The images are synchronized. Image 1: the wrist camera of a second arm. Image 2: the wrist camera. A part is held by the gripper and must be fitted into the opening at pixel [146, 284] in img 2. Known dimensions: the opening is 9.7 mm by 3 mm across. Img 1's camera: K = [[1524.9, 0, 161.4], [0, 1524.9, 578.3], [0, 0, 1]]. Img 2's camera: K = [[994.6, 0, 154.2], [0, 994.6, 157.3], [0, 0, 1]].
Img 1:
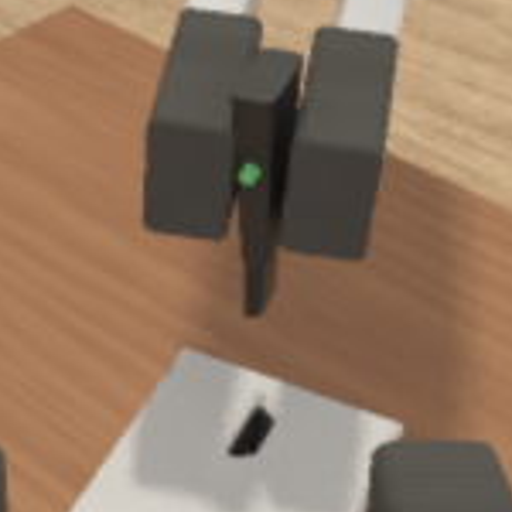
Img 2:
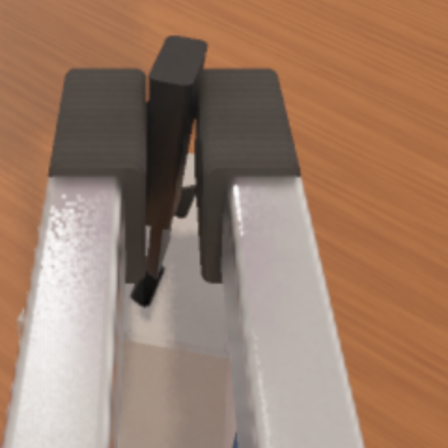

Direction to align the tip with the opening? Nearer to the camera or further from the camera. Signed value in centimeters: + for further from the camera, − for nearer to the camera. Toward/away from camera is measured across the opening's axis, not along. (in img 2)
+1.05
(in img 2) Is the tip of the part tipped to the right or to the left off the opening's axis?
left
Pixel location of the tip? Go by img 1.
(262, 301)
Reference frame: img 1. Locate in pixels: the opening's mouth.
(253, 433)
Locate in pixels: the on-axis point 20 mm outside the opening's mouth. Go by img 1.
(270, 316)
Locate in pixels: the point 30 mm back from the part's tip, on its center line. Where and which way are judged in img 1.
(267, 90)
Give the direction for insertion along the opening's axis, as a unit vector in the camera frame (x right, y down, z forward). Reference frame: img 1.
[-0.06, 0.64, 0.77]
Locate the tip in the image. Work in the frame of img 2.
(157, 258)
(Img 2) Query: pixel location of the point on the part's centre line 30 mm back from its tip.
(177, 73)
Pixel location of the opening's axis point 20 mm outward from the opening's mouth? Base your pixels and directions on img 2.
(145, 178)
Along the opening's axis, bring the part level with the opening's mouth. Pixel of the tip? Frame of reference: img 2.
(157, 330)
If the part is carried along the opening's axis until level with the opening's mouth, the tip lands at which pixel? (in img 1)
(251, 378)
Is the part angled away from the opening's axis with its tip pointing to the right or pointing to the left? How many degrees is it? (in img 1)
right, 5°
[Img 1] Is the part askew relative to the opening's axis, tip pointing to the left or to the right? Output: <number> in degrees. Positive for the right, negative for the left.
+5
